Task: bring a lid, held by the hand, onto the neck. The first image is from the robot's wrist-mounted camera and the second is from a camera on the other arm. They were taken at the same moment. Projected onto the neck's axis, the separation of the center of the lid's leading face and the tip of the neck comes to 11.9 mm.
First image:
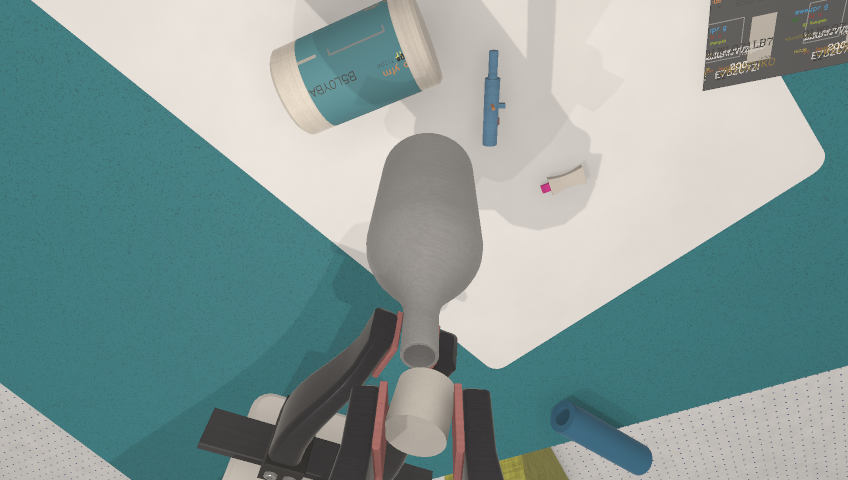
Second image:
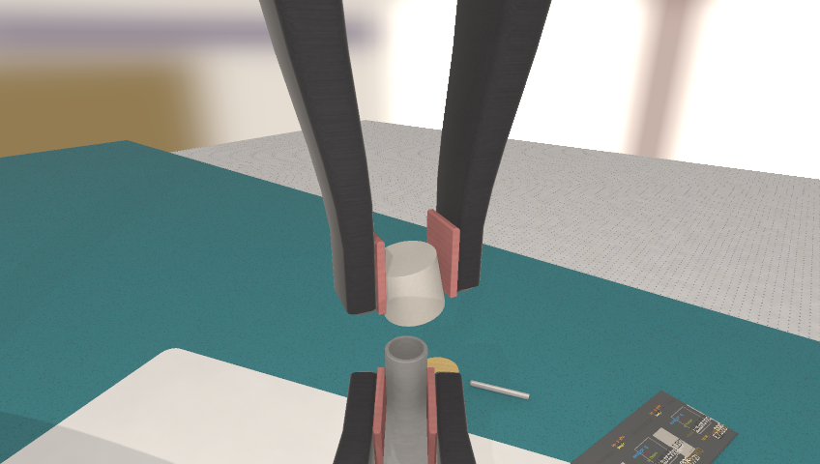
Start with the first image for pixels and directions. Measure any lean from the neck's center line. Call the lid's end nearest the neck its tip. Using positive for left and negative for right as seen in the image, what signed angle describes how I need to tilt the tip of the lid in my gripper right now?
11°
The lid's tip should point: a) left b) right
a
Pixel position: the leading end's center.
(427, 387)
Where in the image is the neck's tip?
(419, 356)
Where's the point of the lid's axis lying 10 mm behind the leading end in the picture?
(418, 418)
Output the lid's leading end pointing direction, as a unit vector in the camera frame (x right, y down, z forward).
[0.22, -0.54, 0.81]
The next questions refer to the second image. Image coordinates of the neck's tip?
(406, 348)
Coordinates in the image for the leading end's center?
(414, 306)
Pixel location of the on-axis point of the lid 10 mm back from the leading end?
(407, 275)
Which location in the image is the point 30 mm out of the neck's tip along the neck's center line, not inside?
(405, 246)
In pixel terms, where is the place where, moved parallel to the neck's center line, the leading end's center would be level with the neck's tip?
(414, 344)
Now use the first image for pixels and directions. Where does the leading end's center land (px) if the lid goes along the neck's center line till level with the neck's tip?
(428, 354)
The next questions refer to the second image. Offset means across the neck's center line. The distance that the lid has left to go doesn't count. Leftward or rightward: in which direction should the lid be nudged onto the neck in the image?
Leftward
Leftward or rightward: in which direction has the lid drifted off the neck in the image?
Rightward
